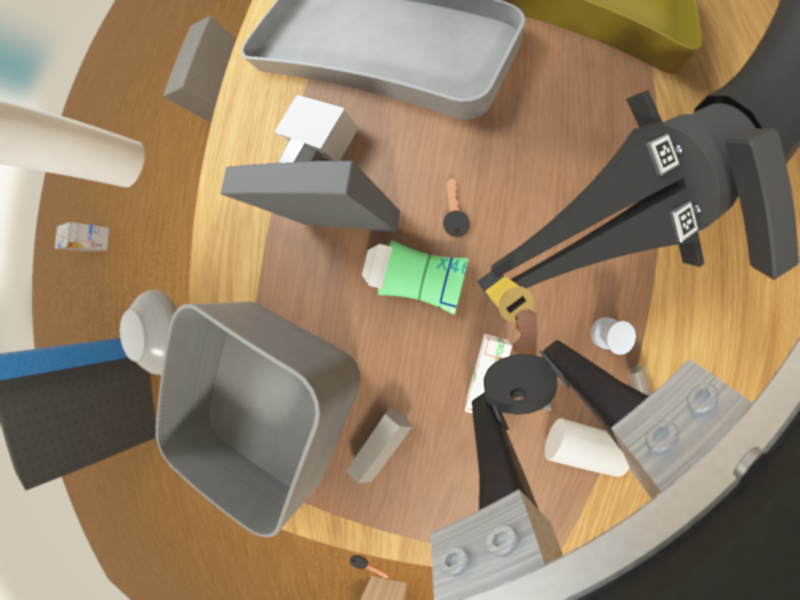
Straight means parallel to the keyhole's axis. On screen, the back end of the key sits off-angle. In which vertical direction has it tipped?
Down
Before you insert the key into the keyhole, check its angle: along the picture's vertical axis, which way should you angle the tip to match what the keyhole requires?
Down
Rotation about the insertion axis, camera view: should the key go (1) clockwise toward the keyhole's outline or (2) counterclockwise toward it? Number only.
2
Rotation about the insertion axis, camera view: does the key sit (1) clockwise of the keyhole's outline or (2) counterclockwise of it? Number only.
1
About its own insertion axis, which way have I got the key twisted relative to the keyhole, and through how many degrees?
Clockwise, through 26 degrees.
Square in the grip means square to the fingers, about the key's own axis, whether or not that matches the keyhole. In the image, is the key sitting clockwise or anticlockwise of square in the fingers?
clockwise
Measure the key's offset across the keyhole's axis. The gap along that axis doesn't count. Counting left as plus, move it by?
-0.7 mm
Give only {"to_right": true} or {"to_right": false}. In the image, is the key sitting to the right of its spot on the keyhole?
{"to_right": false}
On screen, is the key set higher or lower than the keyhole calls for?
higher
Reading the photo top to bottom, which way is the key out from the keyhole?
Toward the top
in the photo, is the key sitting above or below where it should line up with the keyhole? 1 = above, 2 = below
1
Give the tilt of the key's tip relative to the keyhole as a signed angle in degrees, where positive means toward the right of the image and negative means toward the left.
+19°
